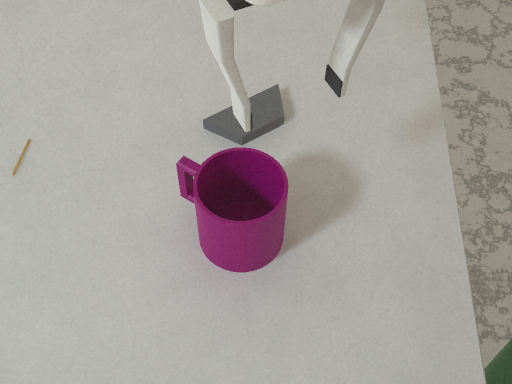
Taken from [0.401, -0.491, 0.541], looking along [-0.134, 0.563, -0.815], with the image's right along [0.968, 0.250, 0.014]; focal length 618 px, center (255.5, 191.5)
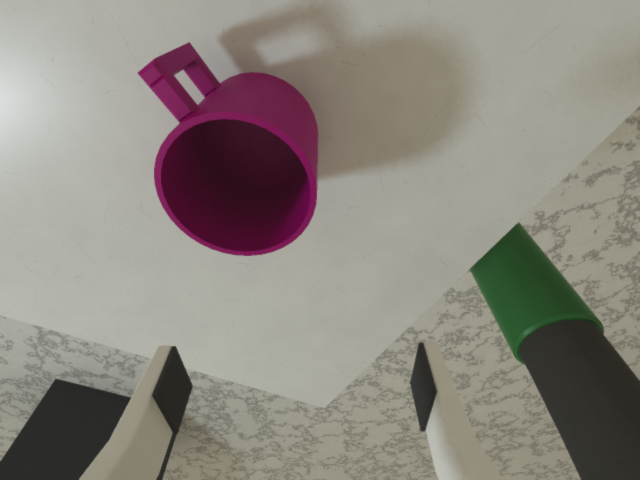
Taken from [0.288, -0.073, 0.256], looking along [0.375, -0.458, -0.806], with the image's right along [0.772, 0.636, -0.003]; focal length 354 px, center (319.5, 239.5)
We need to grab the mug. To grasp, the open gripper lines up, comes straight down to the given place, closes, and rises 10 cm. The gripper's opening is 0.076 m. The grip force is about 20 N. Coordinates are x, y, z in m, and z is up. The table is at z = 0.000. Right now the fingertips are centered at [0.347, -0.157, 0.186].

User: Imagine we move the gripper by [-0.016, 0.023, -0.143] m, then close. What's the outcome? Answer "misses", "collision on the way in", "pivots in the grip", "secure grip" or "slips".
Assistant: secure grip

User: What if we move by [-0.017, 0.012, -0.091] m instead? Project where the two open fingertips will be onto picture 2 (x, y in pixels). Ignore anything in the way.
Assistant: [220, 185] and [370, 181]

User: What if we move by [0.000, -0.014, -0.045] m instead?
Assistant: [201, 293] and [369, 290]
